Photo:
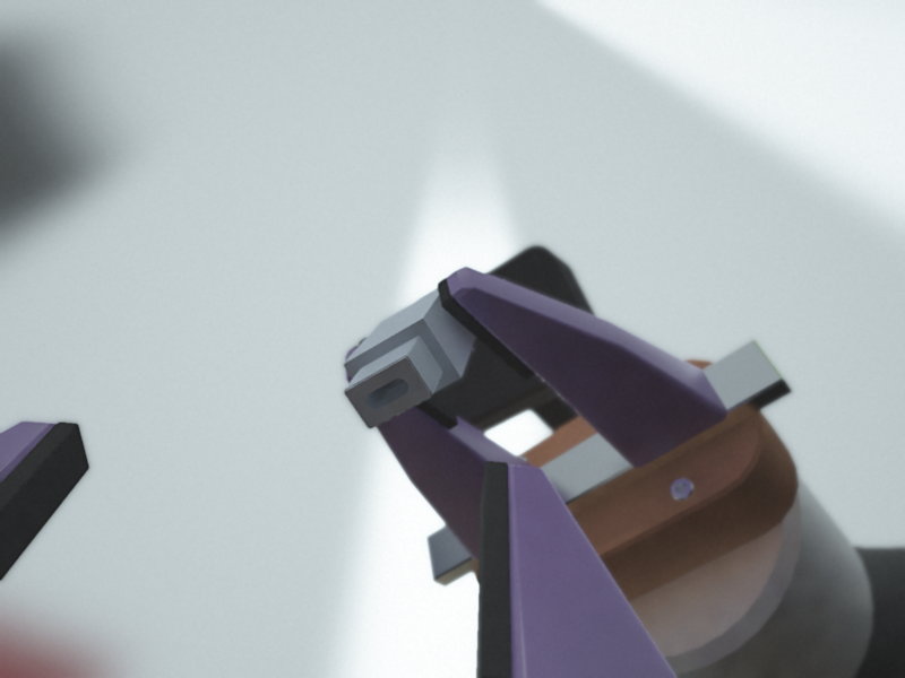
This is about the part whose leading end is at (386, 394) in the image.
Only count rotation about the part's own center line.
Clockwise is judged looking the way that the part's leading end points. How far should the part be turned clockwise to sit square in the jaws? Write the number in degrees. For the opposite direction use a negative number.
6

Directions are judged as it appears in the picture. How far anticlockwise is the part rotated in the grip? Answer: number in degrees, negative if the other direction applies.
-6
